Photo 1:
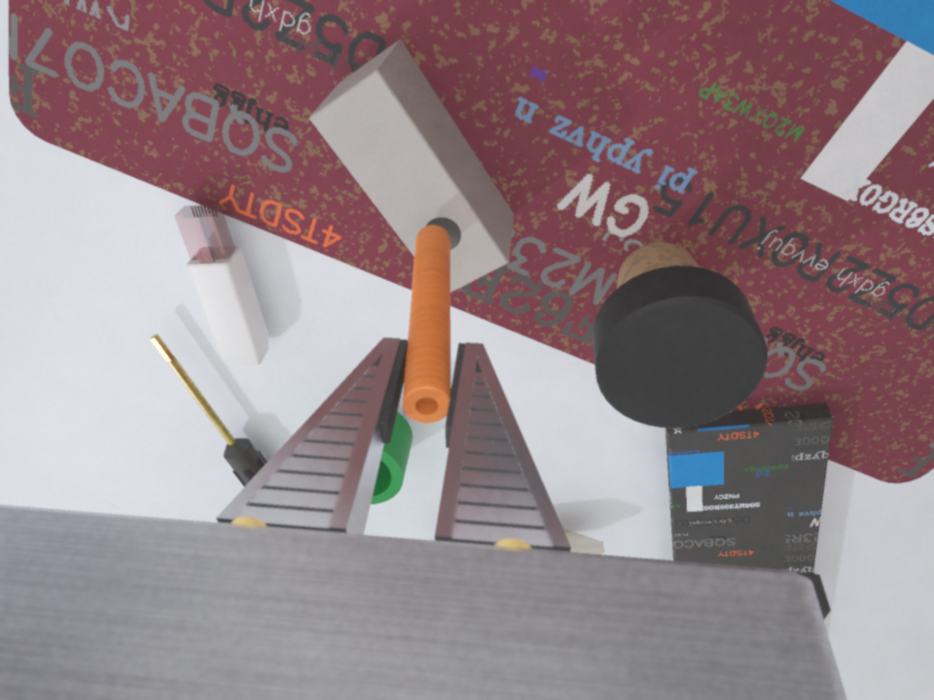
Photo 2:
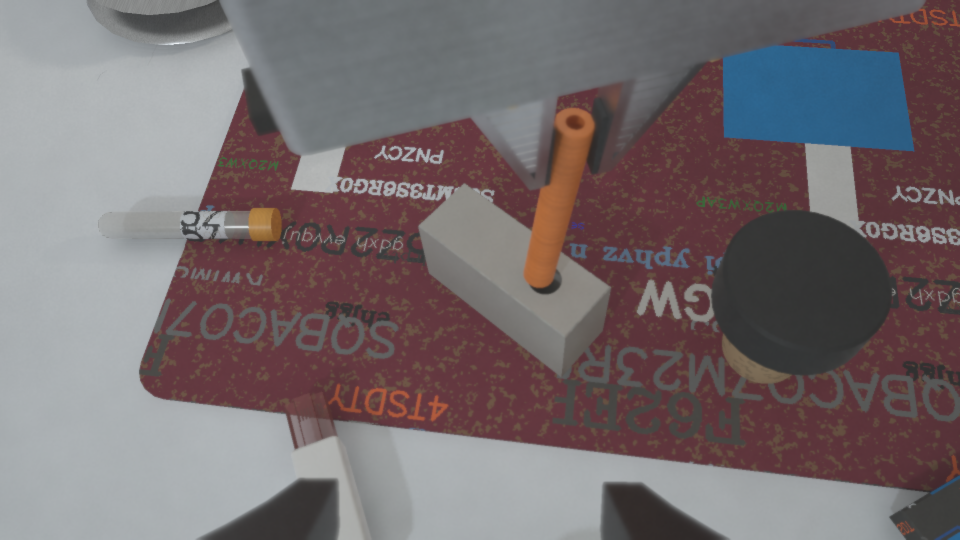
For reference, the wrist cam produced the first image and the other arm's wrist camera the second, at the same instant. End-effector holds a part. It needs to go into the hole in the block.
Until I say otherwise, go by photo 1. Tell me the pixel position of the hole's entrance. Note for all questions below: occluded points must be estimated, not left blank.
x=442, y=234
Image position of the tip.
x=433, y=240
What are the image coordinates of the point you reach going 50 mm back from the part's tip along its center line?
x=428, y=365
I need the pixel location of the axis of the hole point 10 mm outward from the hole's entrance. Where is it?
x=437, y=253
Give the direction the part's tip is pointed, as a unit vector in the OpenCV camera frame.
[-0.02, -0.59, 0.80]
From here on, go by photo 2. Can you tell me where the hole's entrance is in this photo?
x=545, y=279
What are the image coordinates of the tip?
x=538, y=274
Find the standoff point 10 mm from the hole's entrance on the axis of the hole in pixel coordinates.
x=545, y=261
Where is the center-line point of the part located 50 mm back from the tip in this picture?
x=566, y=158
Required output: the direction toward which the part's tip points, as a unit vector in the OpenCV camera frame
[-0.06, 0.52, 0.85]
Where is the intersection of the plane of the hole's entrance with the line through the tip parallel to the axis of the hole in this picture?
x=538, y=280
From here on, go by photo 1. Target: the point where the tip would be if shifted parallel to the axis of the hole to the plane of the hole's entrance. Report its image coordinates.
x=435, y=233
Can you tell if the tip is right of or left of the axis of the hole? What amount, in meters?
Left, 0.0018 m
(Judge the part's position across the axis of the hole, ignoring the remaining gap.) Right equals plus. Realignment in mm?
1.8 mm
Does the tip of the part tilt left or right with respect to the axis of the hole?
Left
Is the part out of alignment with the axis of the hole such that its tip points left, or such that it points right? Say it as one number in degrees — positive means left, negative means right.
7
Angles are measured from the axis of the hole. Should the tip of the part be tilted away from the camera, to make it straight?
No
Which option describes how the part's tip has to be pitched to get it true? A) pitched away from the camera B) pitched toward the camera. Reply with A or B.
B
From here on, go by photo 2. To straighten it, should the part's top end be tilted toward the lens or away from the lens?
Toward the lens, 2 degrees.
